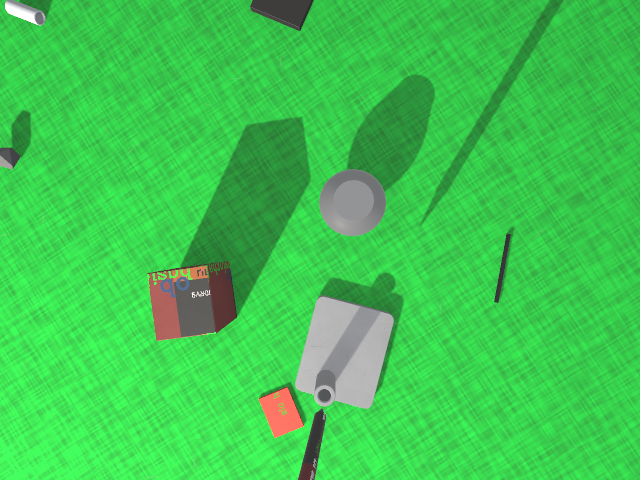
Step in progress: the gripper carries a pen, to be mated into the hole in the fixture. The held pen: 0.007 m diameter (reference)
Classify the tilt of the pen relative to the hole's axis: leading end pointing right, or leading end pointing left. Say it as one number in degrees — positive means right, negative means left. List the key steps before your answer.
Leading end at [322, 408]
50 mm back along its center line: [312, 453]
If it were straight, that would be at [318, 453]
The difference has a component of 6.1 px left
At about 2.07 px/mm, that's 6.1 / 2.07 = 2.9 mm
Its tail end leans asin(2.9 / 50) = 3° that way, so its leading end points right
Answer: +3
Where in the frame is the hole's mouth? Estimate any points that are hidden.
[324, 395]
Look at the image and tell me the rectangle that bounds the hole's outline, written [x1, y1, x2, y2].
[318, 389, 330, 402]
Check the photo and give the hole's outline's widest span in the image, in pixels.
13 px
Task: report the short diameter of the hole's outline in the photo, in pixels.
12 px
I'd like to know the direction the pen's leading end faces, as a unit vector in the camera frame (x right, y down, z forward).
[0.10, 0.00, 0.99]
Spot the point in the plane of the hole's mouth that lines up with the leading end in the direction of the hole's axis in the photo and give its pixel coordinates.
[323, 395]
